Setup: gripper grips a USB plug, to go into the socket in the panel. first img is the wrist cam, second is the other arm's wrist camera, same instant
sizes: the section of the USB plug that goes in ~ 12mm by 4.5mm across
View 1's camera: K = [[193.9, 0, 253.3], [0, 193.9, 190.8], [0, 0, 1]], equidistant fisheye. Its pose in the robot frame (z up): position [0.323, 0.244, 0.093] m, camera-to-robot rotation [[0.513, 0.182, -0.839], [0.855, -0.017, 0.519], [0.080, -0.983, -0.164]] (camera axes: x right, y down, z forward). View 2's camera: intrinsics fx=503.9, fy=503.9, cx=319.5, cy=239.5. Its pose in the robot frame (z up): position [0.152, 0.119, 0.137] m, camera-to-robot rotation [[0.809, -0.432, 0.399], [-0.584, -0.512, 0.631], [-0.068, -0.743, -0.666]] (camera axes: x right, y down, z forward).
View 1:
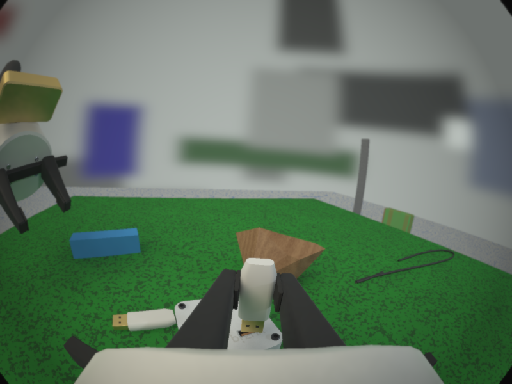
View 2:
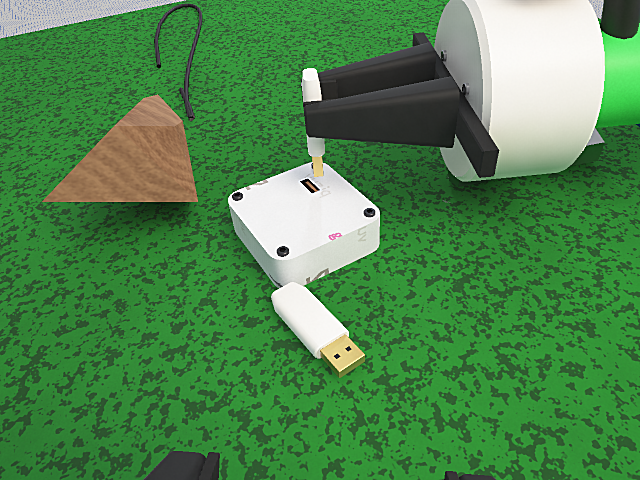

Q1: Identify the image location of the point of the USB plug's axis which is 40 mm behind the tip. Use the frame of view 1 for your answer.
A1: (258, 274)
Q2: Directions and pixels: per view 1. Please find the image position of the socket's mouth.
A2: (248, 331)
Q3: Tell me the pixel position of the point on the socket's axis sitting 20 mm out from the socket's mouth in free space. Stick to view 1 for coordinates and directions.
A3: (250, 309)
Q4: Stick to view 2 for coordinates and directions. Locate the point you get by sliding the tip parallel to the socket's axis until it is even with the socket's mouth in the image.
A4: (319, 182)
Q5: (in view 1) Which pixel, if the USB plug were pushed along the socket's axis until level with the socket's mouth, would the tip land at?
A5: (250, 337)
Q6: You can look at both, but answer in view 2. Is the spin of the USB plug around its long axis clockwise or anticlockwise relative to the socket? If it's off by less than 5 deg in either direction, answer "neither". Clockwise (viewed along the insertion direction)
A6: Clockwise
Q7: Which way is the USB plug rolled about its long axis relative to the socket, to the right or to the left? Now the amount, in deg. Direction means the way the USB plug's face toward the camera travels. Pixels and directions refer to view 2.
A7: Left, 27 deg
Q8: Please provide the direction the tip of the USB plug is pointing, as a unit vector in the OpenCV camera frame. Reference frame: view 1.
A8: [-0.08, 0.98, 0.17]
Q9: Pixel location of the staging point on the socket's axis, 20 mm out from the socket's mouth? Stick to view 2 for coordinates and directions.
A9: (306, 150)
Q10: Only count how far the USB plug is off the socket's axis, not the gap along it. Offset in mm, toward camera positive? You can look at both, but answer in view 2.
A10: -2 mm
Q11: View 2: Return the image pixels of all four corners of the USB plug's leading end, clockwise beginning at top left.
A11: (312, 163), (321, 162), (323, 176), (314, 177)
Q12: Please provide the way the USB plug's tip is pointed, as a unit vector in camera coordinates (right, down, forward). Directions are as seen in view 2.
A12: [0.07, 0.75, 0.66]
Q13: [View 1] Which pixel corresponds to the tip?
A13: (251, 329)
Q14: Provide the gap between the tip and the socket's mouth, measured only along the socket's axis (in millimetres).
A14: 8 mm
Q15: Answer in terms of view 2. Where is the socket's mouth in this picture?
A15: (309, 185)
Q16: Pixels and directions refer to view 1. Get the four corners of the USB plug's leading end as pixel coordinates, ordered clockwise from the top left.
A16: (241, 326), (262, 327), (262, 333), (240, 331)
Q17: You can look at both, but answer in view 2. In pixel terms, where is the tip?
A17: (318, 169)
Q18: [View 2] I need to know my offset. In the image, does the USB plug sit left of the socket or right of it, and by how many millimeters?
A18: Right of it, 5 mm
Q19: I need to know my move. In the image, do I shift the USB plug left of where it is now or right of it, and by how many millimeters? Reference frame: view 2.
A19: Left of it, 5 mm
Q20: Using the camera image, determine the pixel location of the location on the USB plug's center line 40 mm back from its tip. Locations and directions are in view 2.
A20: (311, 90)
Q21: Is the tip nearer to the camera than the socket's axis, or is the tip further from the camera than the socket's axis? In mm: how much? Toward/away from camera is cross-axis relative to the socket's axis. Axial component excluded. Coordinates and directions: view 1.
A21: Nearer, 5 mm
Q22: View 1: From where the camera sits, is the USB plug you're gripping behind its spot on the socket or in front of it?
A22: In front
